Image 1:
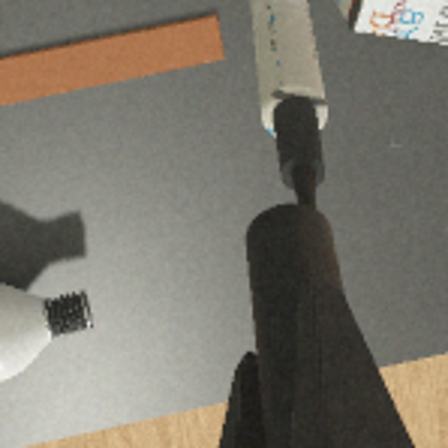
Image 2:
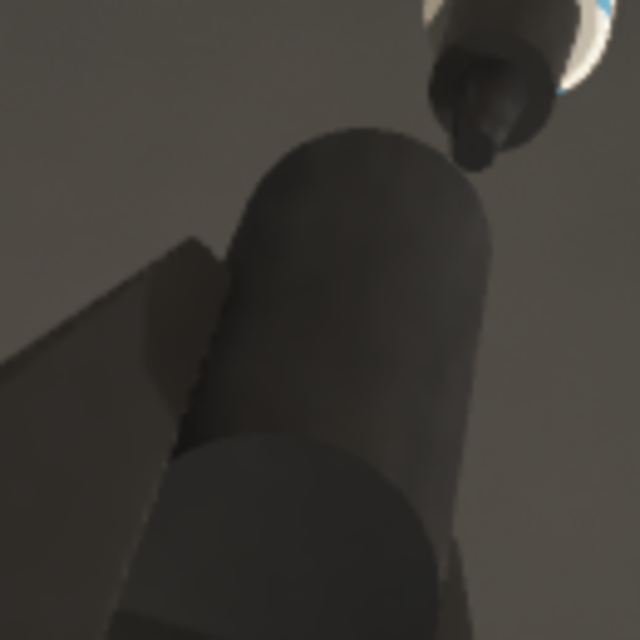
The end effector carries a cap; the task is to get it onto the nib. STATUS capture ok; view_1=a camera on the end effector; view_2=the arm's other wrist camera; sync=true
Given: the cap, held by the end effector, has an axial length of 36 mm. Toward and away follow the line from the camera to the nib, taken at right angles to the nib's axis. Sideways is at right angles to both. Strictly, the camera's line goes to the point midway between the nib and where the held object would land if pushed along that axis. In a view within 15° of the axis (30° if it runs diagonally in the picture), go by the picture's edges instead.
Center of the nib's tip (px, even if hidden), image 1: [309, 218]
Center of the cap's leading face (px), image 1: [288, 236]
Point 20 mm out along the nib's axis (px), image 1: [324, 324]
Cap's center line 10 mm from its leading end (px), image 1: [297, 292]
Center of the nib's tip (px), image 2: [473, 150]
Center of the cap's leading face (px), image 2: [365, 248]
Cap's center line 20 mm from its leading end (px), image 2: [319, 413]
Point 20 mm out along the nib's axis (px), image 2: [425, 298]
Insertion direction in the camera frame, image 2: [-0.02, -0.17, 0.99]
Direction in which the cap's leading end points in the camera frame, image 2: [-0.06, -0.15, 0.99]
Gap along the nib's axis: 7.6 mm
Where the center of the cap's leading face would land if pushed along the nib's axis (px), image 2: [386, 195]
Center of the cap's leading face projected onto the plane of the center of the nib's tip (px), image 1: [284, 199]
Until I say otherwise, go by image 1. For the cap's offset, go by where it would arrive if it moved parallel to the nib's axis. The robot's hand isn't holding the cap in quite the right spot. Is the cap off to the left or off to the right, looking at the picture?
It's off to the left.
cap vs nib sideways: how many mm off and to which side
2.9 mm, left
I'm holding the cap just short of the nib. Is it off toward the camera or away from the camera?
It's off toward the camera.
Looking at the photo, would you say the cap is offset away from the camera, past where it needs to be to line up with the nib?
No
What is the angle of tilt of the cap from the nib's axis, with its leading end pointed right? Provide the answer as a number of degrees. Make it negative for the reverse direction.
-1
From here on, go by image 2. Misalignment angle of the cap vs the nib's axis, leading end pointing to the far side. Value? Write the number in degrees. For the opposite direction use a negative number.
+2
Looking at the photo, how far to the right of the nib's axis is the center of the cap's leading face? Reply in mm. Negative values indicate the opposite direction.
-3.0
